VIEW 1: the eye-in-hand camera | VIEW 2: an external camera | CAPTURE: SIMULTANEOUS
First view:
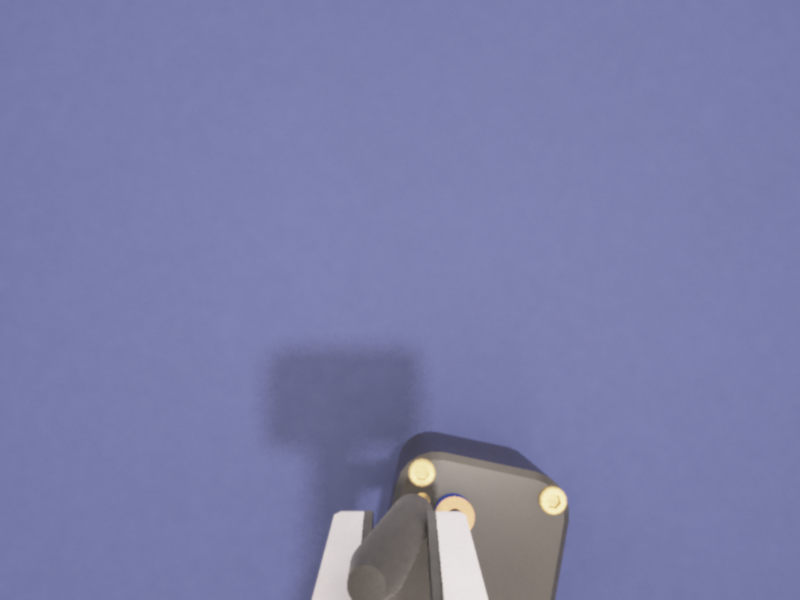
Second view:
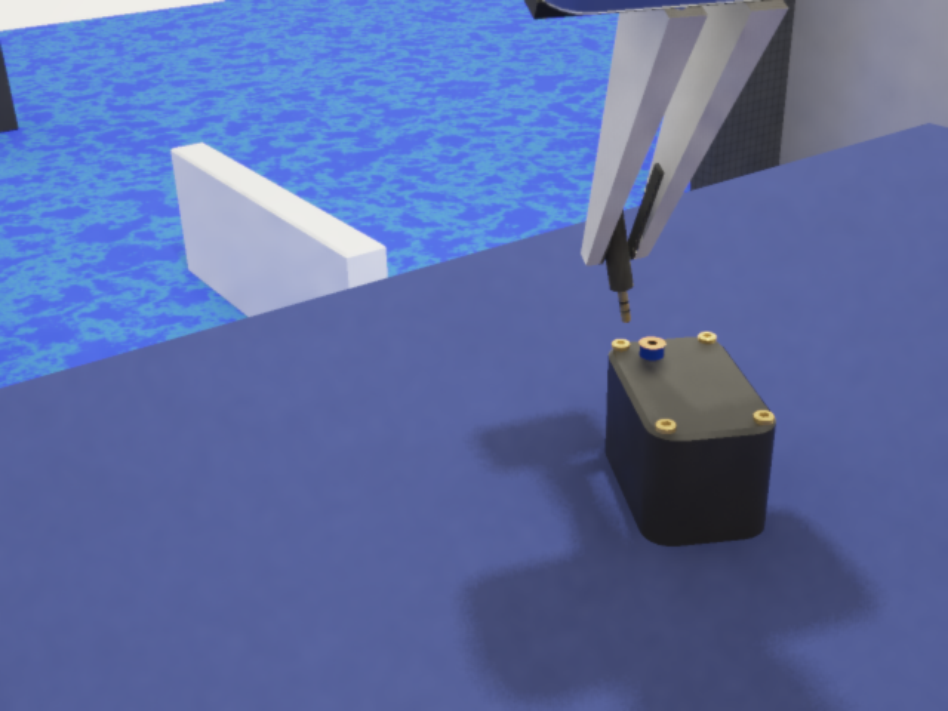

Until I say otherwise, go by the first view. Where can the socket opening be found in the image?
(454, 516)

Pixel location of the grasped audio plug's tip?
(422, 500)

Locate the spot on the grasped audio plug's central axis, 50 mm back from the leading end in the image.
(373, 575)

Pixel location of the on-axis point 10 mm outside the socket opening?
(458, 529)

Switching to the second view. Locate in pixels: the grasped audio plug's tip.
(626, 321)

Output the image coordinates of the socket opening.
(652, 342)

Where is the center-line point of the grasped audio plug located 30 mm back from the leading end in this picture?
(615, 245)

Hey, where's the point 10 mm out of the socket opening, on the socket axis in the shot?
(653, 317)

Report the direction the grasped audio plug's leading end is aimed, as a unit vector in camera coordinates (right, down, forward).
[0.19, 0.86, 0.48]

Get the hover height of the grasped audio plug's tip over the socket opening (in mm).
7.5 mm

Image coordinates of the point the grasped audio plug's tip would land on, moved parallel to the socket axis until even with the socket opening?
(625, 340)

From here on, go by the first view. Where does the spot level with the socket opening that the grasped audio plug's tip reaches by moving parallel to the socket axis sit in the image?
(421, 492)

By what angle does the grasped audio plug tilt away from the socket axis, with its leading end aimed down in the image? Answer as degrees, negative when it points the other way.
1

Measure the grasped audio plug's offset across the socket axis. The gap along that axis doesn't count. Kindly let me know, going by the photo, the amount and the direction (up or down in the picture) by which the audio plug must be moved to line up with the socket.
Down, 5.5 mm

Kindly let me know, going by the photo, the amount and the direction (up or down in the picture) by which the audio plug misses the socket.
Up, 5.5 mm

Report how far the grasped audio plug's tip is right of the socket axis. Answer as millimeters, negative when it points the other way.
-7.7

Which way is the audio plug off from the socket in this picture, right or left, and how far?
Left, 7.7 mm

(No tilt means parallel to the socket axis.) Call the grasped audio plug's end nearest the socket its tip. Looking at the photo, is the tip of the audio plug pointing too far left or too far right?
It's pointing too far right.

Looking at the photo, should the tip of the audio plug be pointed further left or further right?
It should be pointed further left.
